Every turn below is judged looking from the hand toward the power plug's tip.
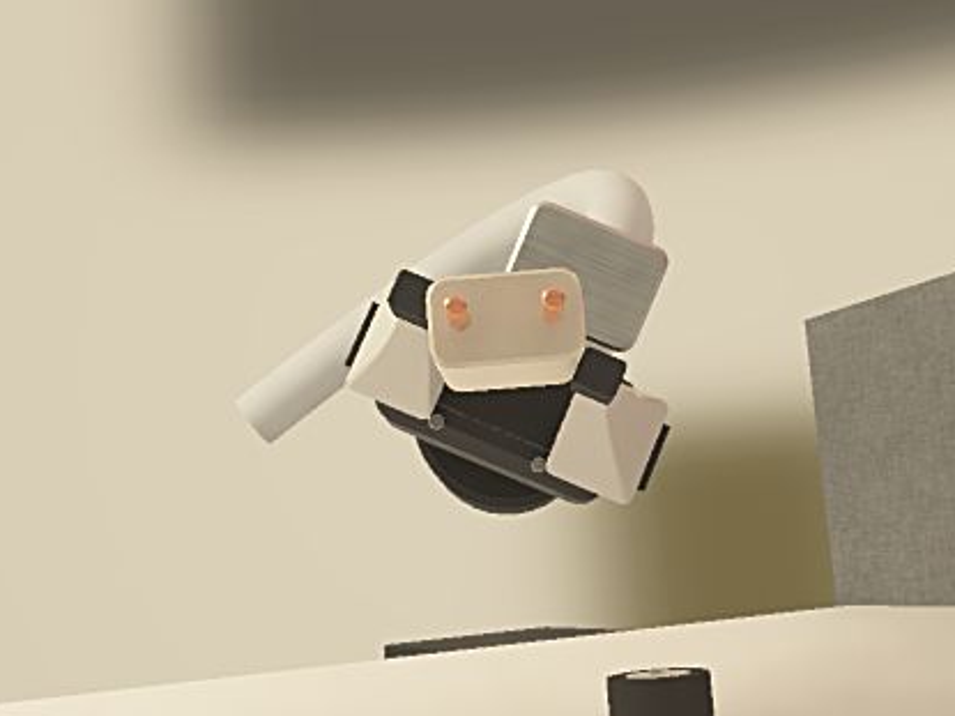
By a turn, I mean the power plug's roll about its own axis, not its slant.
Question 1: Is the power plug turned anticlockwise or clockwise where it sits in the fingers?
clockwise
